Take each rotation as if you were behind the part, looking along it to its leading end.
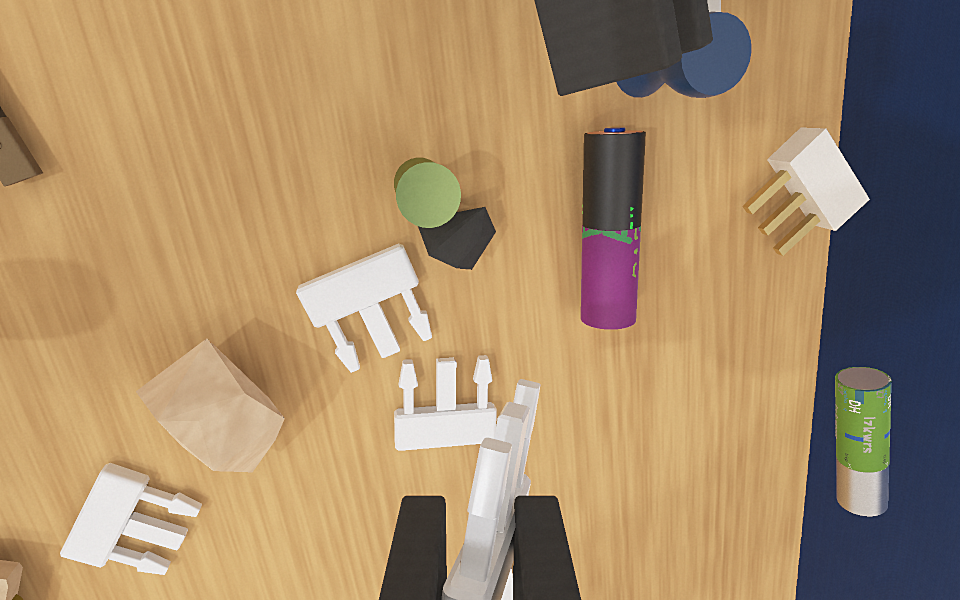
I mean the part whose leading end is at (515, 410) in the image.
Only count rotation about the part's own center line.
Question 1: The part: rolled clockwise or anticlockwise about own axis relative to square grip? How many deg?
14 deg anticlockwise
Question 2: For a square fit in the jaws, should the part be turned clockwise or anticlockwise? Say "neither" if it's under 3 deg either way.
clockwise
